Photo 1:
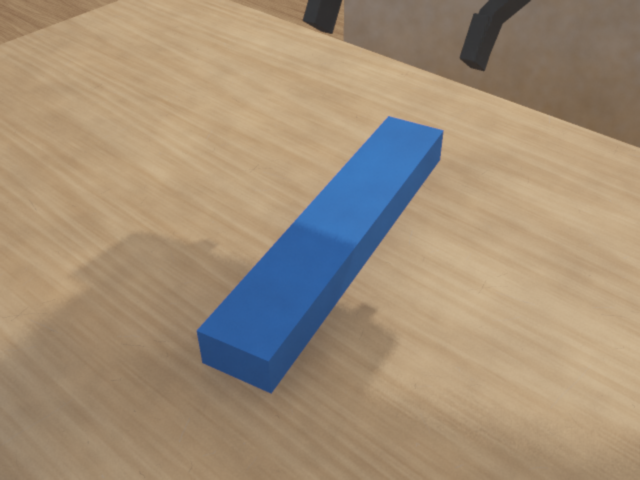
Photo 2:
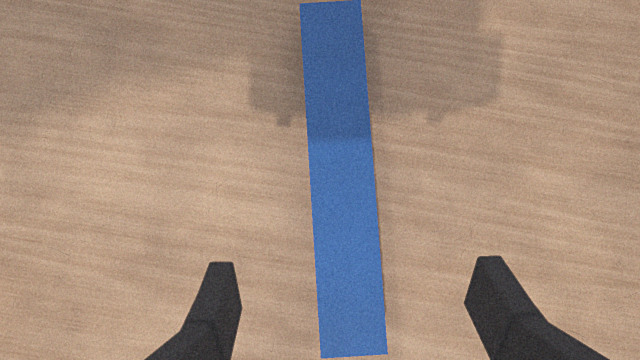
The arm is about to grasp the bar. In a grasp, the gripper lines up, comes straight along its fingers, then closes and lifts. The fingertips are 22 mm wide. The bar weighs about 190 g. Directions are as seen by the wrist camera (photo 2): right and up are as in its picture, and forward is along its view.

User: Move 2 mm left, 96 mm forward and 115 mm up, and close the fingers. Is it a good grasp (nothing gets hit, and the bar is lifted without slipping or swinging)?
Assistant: Yes

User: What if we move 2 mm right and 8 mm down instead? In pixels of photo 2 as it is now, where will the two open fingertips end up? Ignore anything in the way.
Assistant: (243, 308) and (474, 303)

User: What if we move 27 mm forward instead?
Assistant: (253, 266) and (441, 261)

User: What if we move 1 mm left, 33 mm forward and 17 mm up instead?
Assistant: (254, 225) and (435, 222)
